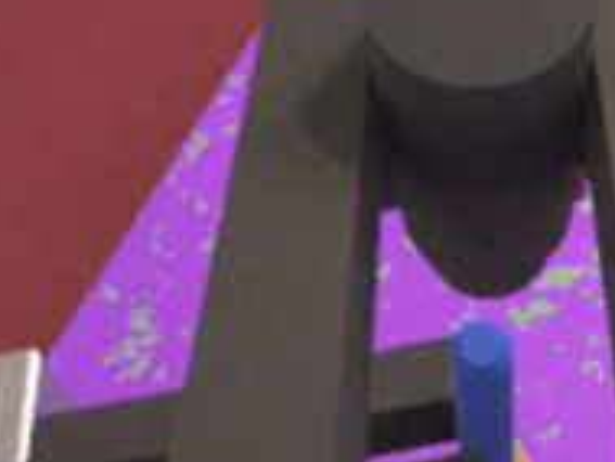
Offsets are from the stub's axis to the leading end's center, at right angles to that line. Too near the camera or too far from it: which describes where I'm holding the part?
Too far from it.

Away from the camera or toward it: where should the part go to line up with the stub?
Toward it

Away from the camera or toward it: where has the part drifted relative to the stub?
Away from it

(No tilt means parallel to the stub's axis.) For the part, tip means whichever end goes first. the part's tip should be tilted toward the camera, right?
yes

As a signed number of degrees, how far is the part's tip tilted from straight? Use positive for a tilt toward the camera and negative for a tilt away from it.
-11°

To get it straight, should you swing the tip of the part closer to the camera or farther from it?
closer

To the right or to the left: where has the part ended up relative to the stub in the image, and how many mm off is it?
To the right, 2 mm

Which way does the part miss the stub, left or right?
right
